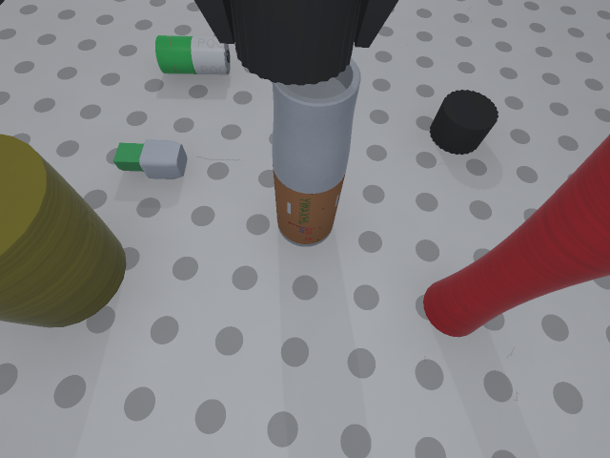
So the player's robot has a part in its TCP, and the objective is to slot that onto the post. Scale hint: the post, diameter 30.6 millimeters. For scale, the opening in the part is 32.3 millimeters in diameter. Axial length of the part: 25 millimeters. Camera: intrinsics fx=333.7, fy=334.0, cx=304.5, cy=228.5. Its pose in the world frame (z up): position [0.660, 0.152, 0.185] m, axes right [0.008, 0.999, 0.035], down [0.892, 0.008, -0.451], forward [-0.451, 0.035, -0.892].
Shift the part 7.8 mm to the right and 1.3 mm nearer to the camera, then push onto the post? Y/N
No. Tilt the part's upper end 6° nearer to the camera, pivoting on its bottom. Then make that move, and push it straight on.

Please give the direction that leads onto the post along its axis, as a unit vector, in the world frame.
[0.00, 0.00, -1.00]

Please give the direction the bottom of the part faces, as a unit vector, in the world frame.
[0.10, -0.03, -0.99]

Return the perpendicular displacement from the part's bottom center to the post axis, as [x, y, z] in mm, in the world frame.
[1.6, 7.7, 0.0]
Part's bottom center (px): (294, 50)
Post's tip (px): (316, 72)
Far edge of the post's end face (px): (317, 44)
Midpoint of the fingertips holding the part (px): (295, 38)
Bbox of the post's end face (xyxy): [273, 44, 359, 103]
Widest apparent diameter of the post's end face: 86 px
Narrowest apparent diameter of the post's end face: 58 px
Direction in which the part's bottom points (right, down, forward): [-0.06, 0.54, 0.84]
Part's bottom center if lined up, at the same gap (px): (318, 54)
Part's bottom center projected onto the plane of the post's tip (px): (294, 68)
